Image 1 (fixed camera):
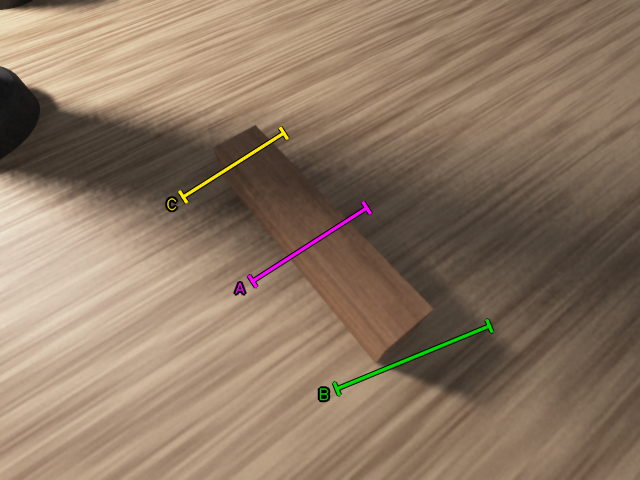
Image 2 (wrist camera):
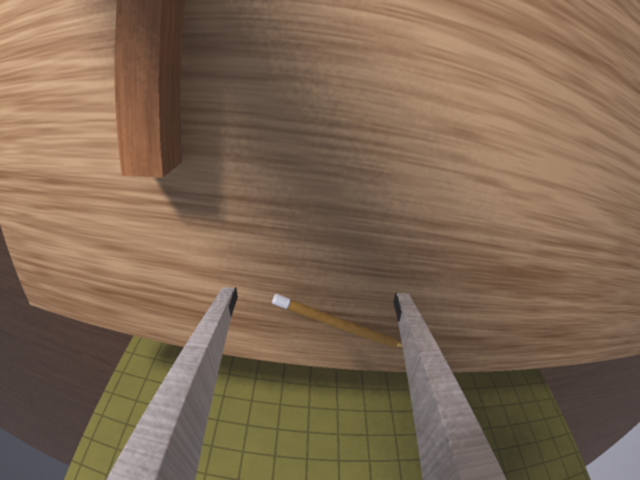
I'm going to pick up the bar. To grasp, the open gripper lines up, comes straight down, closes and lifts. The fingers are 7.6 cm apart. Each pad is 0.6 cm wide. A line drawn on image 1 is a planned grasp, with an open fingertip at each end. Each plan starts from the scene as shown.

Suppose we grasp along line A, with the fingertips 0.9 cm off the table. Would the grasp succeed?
Yes

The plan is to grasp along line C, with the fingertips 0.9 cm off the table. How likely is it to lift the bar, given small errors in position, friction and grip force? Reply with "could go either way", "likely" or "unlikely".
likely
